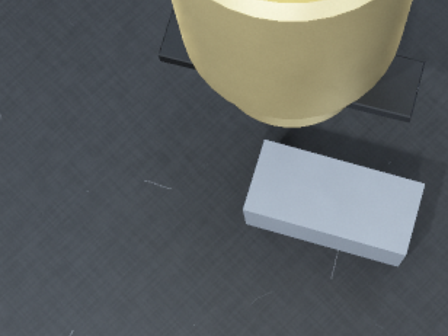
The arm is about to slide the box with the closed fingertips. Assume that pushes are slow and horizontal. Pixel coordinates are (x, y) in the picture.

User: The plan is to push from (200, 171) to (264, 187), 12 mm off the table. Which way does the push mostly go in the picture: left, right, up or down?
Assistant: right

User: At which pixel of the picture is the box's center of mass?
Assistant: (332, 204)

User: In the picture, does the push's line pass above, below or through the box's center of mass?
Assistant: Through it

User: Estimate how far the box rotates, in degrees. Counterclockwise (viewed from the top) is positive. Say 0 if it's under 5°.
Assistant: 0
